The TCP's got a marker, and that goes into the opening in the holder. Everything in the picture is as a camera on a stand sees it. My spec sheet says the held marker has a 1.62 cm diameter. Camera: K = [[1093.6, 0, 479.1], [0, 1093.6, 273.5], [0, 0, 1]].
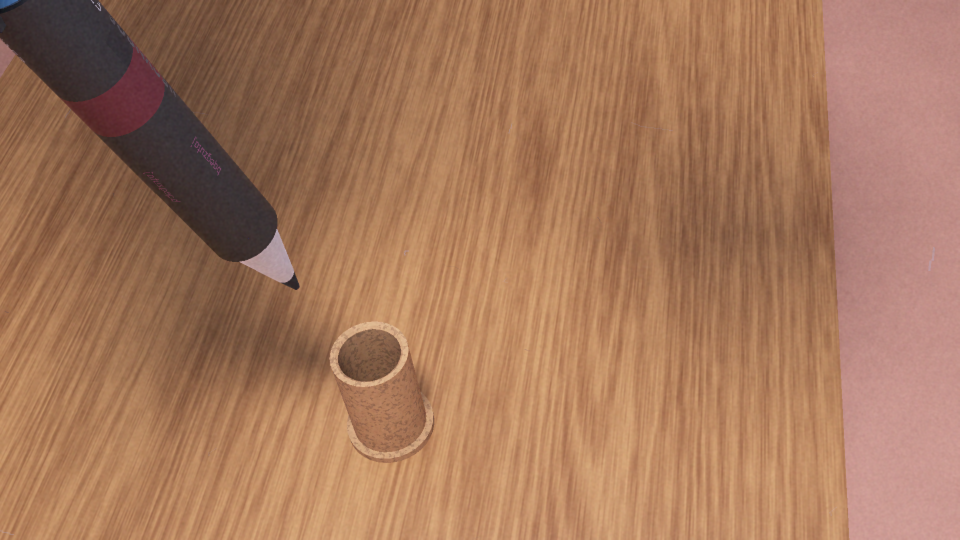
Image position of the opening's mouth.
(369, 353)
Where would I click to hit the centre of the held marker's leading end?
(296, 286)
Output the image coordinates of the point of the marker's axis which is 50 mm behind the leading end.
(198, 180)
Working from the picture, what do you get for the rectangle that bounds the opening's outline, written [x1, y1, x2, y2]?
[337, 327, 400, 380]
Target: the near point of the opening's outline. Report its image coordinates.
(377, 377)
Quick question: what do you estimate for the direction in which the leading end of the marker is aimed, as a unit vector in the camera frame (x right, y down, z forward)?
[0.26, 0.45, 0.85]
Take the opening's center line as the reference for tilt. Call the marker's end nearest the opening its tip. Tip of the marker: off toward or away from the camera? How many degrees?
Away, 7.7°
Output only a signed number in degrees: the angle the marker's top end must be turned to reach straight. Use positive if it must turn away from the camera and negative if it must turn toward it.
7.7
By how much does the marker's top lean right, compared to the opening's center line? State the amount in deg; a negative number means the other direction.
-12.7
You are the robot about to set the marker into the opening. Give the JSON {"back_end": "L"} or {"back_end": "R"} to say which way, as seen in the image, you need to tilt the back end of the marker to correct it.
{"back_end": "R"}
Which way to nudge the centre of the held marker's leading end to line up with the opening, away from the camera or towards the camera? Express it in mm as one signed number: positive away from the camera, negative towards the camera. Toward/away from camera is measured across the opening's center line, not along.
-6.0
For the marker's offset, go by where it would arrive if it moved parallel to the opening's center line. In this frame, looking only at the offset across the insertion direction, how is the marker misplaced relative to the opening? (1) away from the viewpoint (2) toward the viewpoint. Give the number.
1
